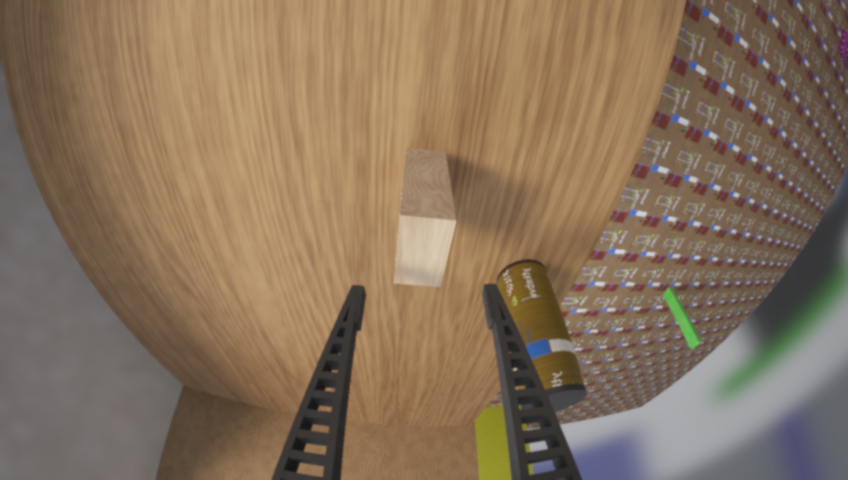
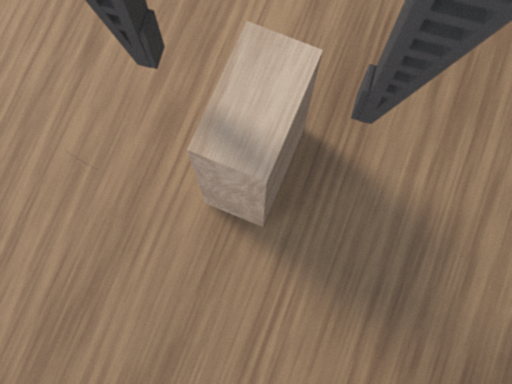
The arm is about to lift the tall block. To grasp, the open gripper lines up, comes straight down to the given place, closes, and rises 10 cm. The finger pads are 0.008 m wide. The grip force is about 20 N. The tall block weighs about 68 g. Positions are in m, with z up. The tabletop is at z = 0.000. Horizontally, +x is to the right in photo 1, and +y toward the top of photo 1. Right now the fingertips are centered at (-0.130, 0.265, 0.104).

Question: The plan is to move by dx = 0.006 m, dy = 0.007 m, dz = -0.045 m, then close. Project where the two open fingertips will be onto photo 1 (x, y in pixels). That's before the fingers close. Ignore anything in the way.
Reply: (383, 224) and (482, 223)

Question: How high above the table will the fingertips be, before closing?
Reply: 0.059 m

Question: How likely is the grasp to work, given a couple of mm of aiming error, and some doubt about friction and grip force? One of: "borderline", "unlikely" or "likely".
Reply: likely

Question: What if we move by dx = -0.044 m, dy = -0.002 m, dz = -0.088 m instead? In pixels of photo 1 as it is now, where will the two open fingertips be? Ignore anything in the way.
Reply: (323, 199) and (402, 196)

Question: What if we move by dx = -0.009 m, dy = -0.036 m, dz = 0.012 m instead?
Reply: (357, 345) and (461, 345)

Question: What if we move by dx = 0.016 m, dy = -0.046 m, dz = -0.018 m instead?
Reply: (403, 315) and (493, 312)

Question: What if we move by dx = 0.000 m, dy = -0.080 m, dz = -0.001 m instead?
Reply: (382, 361) and (466, 360)

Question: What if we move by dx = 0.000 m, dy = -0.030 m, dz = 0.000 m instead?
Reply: (372, 323) and (475, 322)

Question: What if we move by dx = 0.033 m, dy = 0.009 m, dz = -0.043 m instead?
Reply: (428, 223) and (526, 222)

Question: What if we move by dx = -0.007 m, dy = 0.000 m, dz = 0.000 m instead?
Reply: (351, 289) and (468, 289)

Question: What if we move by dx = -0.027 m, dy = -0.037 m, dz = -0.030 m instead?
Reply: (338, 291) and (427, 291)
